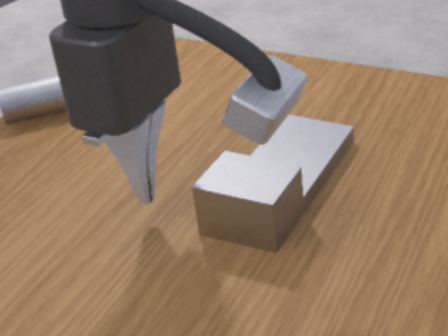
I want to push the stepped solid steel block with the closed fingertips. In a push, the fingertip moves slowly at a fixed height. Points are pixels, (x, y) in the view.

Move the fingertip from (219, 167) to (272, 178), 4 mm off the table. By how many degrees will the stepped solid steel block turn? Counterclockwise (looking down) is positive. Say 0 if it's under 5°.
-14
